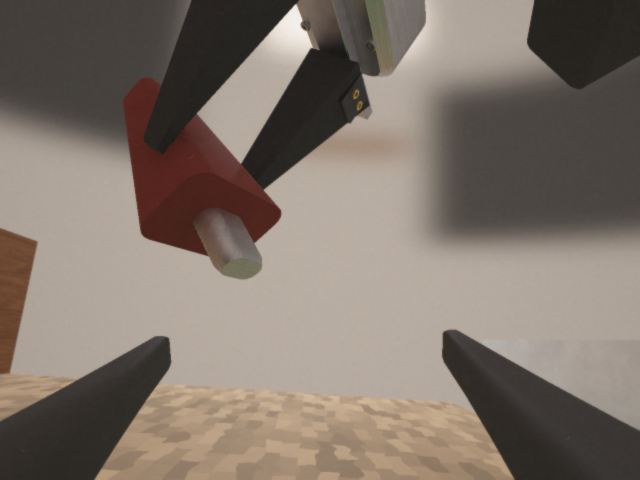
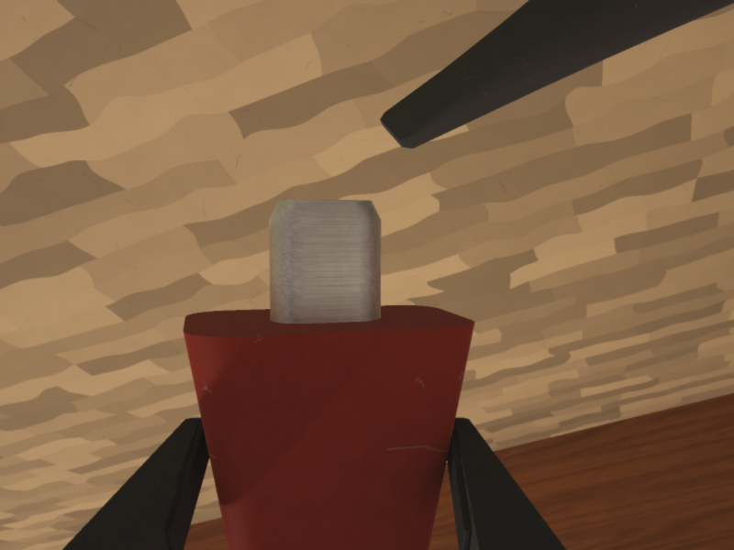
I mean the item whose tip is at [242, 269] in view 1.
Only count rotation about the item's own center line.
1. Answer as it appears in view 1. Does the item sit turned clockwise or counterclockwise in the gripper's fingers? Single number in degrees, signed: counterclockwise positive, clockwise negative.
14
